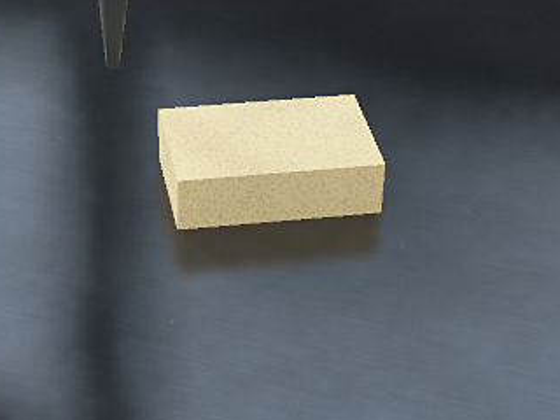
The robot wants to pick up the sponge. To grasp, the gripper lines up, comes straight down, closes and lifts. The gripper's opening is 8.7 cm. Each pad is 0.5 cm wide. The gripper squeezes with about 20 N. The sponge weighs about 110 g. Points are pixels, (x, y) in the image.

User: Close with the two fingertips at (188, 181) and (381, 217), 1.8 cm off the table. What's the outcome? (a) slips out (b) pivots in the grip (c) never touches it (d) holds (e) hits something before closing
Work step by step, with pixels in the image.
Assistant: Way in: a finger hits the sponge at (188, 163).
Answer: e
